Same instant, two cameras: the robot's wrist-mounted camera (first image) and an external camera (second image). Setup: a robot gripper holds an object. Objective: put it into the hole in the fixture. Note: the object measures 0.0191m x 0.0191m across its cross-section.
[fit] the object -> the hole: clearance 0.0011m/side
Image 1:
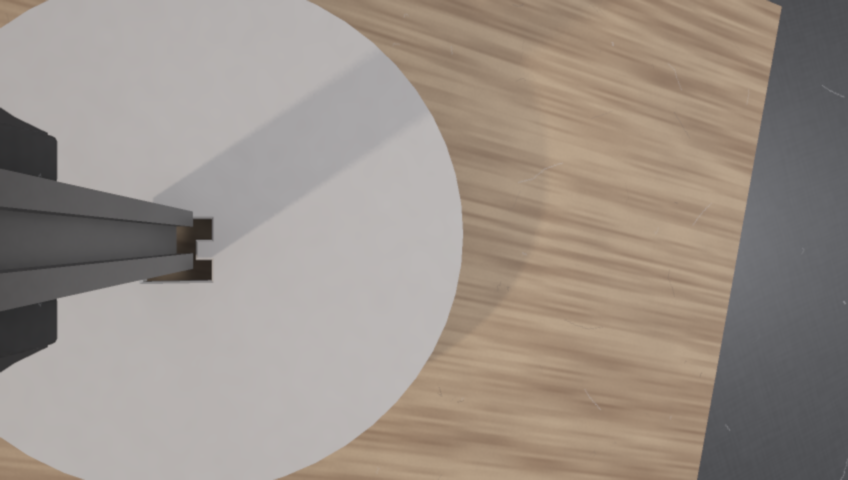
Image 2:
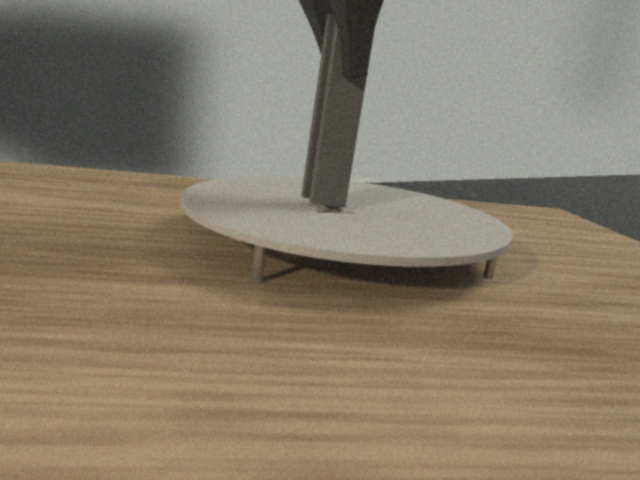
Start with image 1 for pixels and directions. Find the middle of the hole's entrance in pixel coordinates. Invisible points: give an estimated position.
(177, 249)
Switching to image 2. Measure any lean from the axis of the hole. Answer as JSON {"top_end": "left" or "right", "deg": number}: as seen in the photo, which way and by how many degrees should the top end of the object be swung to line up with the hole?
{"top_end": "left", "deg": 2}
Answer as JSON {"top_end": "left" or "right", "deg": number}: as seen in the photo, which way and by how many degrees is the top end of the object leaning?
{"top_end": "right", "deg": 2}
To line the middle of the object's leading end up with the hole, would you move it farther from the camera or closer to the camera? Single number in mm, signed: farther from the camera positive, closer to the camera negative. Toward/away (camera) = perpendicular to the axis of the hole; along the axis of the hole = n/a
-2
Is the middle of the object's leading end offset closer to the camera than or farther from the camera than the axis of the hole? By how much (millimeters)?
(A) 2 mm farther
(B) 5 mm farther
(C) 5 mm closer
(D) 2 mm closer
A
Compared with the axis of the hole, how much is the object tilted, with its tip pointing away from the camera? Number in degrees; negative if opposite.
-1
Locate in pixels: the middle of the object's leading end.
(322, 201)
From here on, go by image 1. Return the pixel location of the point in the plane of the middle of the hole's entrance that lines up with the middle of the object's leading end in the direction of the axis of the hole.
(164, 240)
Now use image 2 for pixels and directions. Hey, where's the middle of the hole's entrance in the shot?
(330, 208)
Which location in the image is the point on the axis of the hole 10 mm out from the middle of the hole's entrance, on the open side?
(332, 190)
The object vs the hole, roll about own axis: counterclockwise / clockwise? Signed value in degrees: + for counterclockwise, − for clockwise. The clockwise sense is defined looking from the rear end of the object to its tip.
0
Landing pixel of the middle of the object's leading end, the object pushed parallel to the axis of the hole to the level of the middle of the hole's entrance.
(322, 206)
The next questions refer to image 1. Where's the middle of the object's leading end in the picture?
(161, 240)
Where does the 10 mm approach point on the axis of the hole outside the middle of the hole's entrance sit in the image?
(164, 250)
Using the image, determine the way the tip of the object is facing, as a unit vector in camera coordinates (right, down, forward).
[-0.24, 0.00, 0.97]
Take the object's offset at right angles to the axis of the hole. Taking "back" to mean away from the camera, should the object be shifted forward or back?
forward
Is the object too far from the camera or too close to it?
Too far from the camera, by 4 mm.
